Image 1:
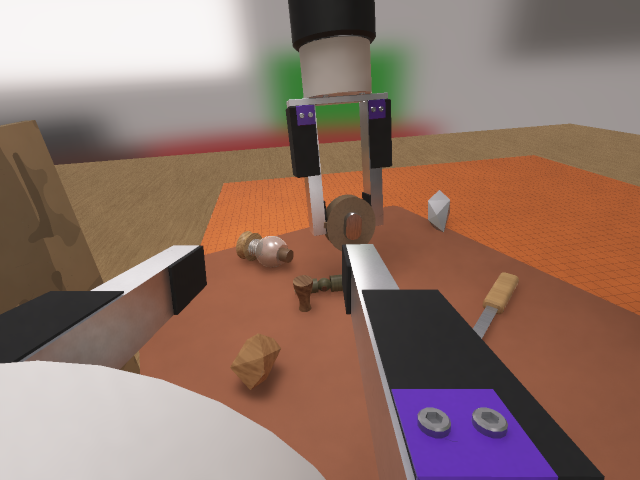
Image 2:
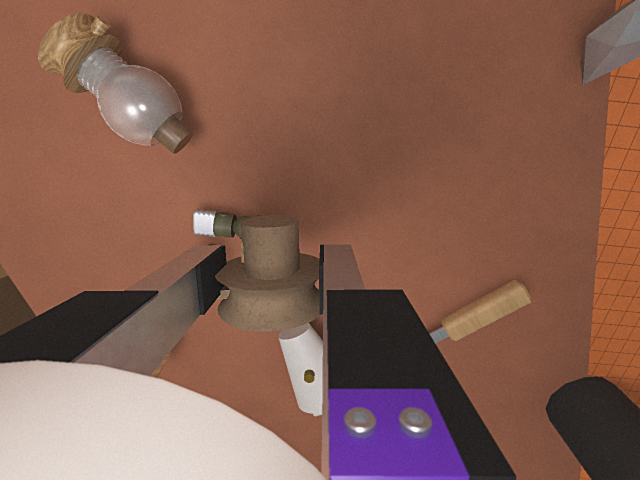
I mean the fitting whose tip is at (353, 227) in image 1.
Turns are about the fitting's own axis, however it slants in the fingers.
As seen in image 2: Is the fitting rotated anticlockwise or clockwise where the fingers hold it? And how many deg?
Anticlockwise, 7°
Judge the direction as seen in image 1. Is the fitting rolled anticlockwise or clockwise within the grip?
Clockwise
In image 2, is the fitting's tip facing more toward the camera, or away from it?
Away
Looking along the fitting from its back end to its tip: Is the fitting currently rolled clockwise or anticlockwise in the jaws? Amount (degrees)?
Anticlockwise, 7°
